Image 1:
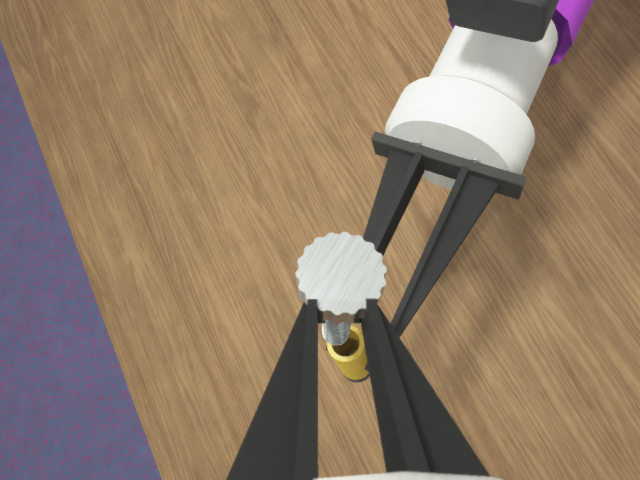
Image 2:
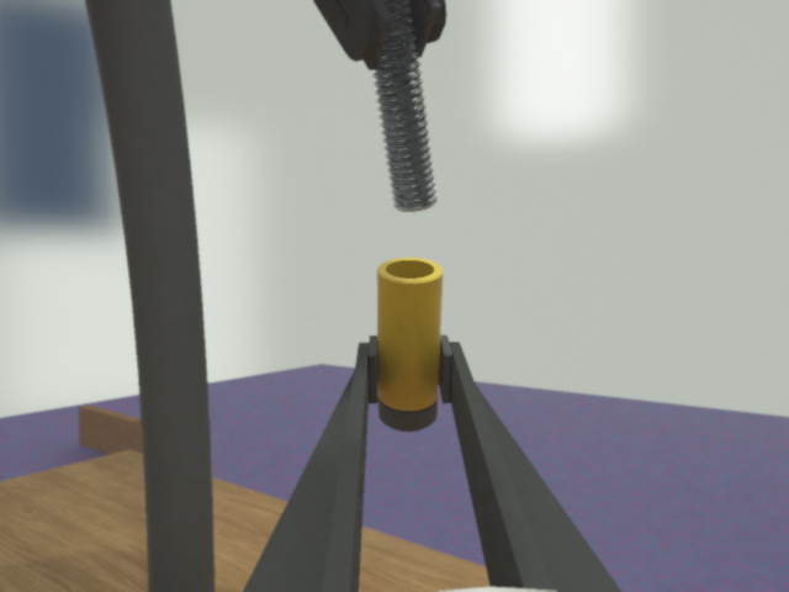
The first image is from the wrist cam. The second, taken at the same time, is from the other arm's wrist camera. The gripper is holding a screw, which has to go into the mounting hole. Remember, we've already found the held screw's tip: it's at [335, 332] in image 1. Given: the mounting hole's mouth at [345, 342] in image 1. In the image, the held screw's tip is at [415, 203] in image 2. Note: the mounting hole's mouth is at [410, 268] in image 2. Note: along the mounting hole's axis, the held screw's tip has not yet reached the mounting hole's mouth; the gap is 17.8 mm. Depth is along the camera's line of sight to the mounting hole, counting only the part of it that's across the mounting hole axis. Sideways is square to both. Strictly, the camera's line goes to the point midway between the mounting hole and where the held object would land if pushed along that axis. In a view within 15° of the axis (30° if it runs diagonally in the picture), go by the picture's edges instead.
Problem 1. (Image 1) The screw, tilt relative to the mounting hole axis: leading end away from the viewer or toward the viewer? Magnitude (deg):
away, 5°
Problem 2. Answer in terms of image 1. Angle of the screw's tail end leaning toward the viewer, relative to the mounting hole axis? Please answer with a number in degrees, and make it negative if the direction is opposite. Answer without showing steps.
5
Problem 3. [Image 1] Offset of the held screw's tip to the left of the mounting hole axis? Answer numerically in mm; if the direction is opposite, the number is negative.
2
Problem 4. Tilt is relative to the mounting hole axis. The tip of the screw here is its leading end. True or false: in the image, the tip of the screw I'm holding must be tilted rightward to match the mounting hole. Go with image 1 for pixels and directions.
True
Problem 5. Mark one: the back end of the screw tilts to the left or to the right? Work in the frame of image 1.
right
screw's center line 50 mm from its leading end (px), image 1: [339, 289]
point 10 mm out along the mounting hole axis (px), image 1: [342, 336]
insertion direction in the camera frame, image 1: [0.18, 0.46, 0.87]
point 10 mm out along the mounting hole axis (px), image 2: [410, 234]
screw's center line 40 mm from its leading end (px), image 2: [392, 40]
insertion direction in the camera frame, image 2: [0.00, 0.91, 0.42]
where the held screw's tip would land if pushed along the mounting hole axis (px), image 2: [414, 267]
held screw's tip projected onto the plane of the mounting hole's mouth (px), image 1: [341, 343]
